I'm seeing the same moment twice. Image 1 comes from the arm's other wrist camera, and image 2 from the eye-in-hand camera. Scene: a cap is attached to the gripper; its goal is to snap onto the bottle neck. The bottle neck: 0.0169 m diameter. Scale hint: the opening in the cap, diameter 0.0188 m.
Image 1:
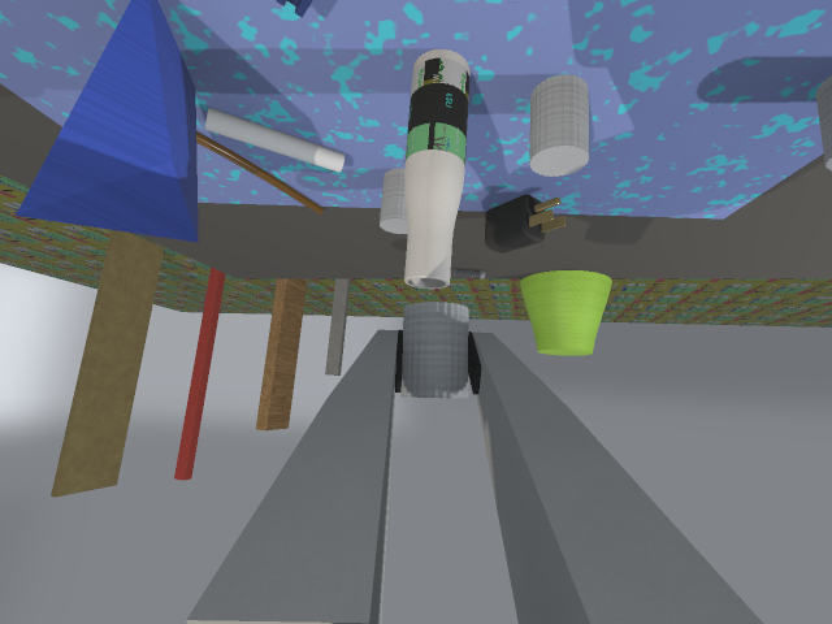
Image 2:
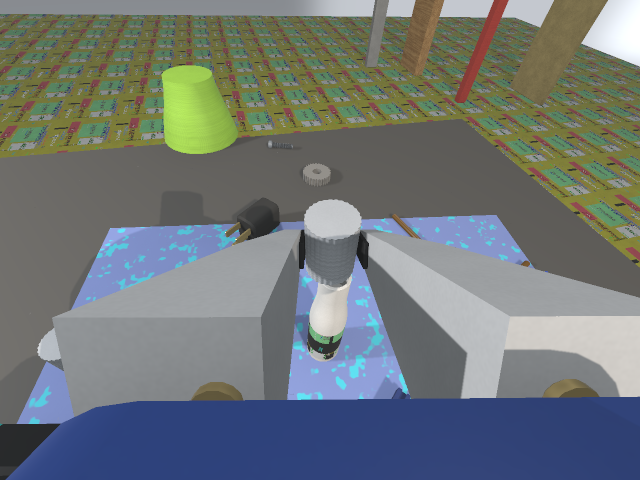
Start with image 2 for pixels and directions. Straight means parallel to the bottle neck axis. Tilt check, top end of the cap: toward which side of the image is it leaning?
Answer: Left

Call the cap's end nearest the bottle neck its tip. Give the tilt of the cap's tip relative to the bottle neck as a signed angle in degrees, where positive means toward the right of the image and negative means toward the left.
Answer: +3°

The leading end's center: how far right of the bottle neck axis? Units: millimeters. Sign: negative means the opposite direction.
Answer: -3.9

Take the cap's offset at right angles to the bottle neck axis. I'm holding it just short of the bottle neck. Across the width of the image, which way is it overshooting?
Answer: To the left.
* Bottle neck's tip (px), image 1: (426, 283)
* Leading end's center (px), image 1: (435, 308)
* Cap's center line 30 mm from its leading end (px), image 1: (434, 392)
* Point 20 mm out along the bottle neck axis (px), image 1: (423, 336)
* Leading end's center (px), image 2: (329, 264)
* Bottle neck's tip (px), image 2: (335, 276)
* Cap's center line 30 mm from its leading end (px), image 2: (332, 221)
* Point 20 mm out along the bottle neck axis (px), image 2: (340, 251)
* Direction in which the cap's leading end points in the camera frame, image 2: [-0.02, 0.66, 0.75]
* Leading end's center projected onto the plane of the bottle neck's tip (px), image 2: (327, 275)
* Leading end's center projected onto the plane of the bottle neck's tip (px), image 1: (437, 284)

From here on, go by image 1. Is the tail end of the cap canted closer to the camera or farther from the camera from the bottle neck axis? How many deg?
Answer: 0°

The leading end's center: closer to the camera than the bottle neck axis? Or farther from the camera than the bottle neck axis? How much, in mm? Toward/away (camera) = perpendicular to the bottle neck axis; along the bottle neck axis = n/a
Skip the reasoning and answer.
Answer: Farther, 0.1 mm
